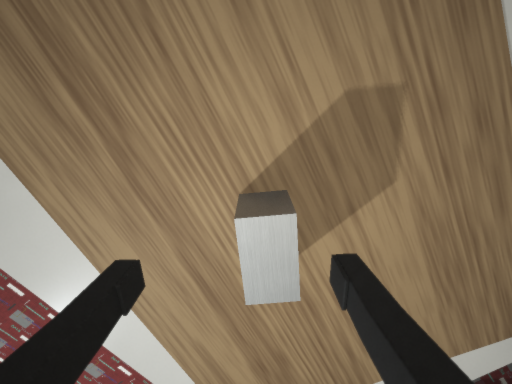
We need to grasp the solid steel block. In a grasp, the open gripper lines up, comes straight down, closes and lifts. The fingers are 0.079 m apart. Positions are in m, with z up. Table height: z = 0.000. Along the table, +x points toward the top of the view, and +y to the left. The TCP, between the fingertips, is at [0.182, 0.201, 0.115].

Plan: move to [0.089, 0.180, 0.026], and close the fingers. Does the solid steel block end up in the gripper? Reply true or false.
false

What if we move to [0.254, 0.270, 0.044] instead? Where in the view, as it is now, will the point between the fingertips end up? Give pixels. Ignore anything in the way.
[129, 97]

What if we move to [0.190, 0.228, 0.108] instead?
[176, 246]

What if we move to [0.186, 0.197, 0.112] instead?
[245, 258]

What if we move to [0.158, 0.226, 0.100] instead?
[190, 291]
